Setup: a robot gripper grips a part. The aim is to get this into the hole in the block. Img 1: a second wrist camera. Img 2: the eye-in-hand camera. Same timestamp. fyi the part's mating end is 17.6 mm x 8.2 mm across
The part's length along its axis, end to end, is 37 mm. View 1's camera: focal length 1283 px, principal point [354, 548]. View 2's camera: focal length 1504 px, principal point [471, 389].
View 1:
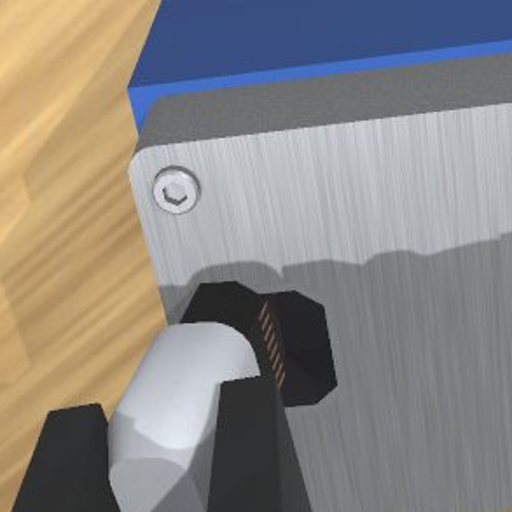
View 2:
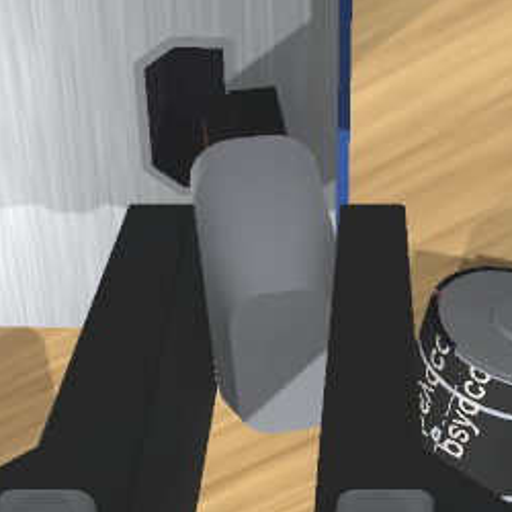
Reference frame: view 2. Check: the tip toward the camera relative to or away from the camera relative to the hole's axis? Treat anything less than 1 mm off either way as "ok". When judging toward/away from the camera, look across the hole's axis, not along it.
Away
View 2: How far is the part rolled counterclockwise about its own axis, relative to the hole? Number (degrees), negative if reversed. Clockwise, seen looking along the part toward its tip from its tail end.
3.0
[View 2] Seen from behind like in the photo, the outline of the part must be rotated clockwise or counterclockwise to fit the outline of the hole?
clockwise
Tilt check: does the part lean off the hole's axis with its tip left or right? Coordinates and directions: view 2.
Left
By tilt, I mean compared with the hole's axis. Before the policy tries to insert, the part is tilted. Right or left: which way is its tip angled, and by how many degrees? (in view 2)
Left, 9.5 degrees
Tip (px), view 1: [246, 338]
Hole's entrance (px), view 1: [299, 349]
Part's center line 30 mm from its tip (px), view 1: [182, 481]
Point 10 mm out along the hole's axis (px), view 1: [295, 392]
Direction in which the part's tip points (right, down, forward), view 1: [0.18, -0.67, 0.72]
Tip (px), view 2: [244, 157]
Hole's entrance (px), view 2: [187, 119]
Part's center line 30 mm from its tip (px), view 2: [277, 320]
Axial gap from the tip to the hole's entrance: 1.8 mm
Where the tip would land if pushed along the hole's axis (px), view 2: [245, 148]
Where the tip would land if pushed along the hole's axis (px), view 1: [247, 331]
